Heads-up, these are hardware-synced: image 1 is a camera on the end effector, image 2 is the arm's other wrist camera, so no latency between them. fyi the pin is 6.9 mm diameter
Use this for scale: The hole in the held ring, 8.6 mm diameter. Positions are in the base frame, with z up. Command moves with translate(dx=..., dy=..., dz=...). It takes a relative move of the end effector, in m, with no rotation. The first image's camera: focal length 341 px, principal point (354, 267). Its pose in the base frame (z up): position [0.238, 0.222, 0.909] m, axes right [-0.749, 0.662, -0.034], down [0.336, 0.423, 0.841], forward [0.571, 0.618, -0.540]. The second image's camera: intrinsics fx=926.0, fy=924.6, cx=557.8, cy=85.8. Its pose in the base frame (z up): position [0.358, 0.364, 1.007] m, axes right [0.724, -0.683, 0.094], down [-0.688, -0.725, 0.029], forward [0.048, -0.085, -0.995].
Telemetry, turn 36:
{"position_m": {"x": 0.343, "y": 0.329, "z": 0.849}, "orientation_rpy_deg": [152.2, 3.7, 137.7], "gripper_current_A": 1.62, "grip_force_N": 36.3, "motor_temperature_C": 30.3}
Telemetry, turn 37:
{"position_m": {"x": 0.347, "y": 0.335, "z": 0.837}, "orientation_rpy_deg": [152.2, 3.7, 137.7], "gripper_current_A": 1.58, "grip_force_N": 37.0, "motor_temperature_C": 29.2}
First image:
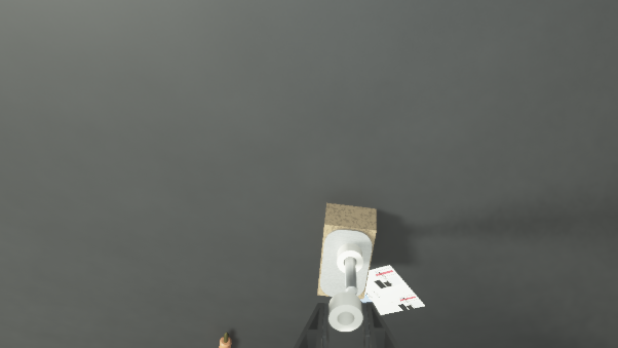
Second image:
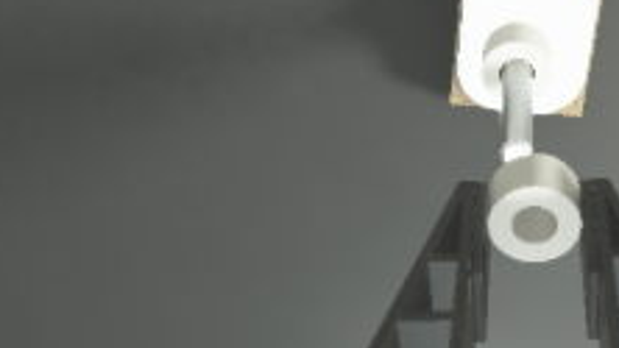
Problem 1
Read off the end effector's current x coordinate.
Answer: 0.347
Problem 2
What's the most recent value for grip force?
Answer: 37.0 N
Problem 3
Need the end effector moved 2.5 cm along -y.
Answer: translate(dx=0.000, dy=-0.025, dz=0.000)
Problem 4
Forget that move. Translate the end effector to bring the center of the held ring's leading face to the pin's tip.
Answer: translate(dx=0.002, dy=0.006, dz=-0.011)
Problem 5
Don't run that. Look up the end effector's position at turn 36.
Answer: {"x": 0.343, "y": 0.329, "z": 0.849}
